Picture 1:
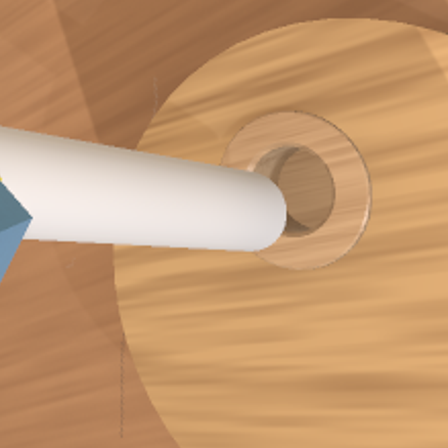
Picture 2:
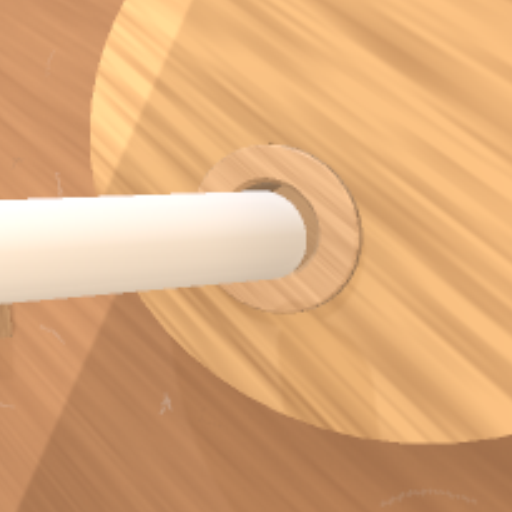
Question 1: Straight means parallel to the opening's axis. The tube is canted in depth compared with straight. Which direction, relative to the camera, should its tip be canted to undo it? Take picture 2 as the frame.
Away from the camera
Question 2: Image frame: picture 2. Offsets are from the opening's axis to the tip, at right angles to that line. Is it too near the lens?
Yes
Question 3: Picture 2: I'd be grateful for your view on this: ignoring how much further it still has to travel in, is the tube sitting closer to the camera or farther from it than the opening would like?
closer
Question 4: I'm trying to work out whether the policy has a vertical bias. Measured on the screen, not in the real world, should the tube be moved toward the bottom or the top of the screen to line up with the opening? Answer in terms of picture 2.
Top
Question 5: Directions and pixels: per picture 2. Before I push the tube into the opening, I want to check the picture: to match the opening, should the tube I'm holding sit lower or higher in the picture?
higher
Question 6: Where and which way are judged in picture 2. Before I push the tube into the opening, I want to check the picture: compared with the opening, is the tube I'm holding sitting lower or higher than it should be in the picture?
lower
